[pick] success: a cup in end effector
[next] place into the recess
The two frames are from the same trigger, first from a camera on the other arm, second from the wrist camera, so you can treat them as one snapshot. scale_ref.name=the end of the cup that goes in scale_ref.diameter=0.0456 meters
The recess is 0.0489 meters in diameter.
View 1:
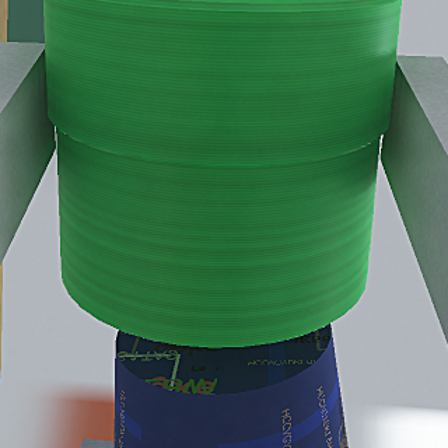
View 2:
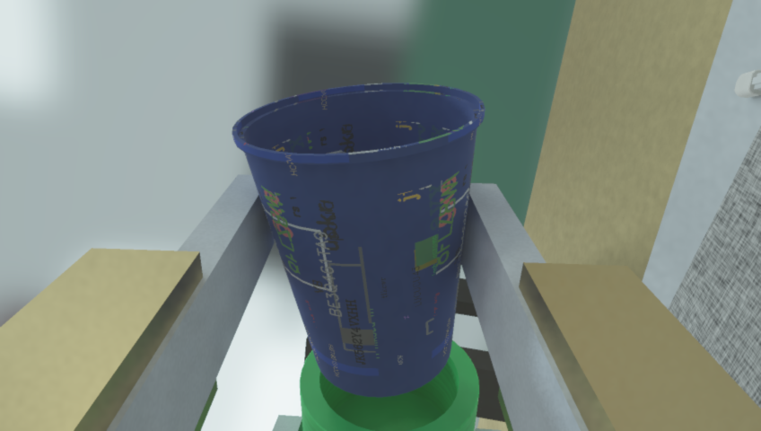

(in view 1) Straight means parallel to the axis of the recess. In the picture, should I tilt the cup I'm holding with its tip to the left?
No
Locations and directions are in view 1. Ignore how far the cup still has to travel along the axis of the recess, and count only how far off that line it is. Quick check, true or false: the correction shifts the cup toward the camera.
False
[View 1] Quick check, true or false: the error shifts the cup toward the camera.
True
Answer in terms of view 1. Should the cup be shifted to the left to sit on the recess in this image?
Yes
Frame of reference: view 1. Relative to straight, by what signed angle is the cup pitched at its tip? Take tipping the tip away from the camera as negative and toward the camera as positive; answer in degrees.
-3°
